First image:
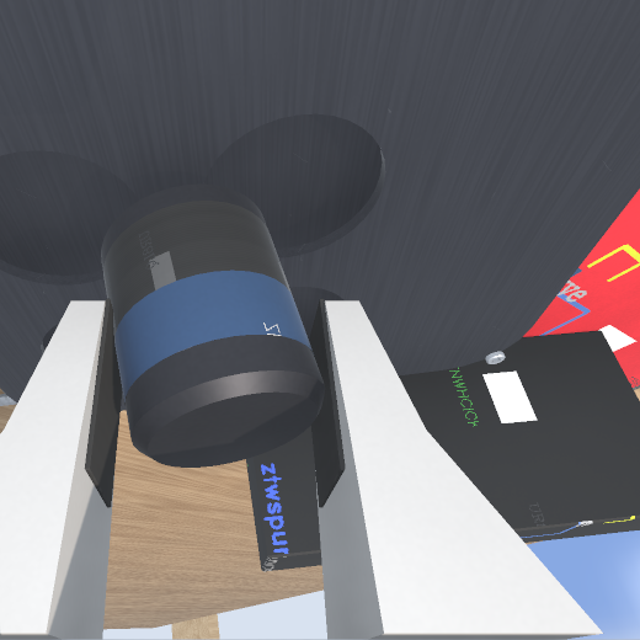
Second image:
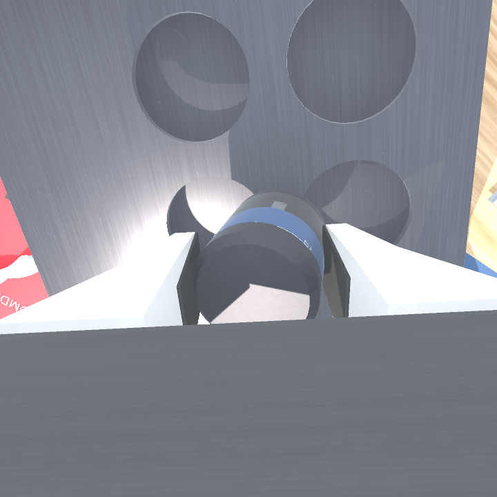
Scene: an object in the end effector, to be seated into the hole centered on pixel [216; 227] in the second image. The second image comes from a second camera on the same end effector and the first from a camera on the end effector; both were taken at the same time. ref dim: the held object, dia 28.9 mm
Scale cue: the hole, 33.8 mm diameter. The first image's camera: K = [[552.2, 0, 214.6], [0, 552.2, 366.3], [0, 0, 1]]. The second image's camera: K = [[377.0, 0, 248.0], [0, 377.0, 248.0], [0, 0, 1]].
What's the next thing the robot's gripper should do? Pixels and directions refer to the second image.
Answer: Swing the object's tail end 7 degrees to the right, pivoting on its leading end. Shift the object 19.3 mm to the left and 7.6 mm further from the camera. Then slide it straight in.
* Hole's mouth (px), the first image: (292, 196)
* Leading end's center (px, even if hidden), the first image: (183, 241)
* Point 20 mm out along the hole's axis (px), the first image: (313, 282)
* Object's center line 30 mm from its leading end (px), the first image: (222, 391)
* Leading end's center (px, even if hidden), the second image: (278, 234)
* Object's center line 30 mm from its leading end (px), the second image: (257, 281)
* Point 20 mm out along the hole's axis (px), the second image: (203, 253)
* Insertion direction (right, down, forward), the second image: [0.11, -0.42, 0.90]
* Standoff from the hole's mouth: 8.3 mm
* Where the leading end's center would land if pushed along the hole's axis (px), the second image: (279, 224)
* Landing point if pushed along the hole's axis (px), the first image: (179, 207)

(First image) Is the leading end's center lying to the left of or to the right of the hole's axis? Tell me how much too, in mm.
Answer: Left, 20.5 mm
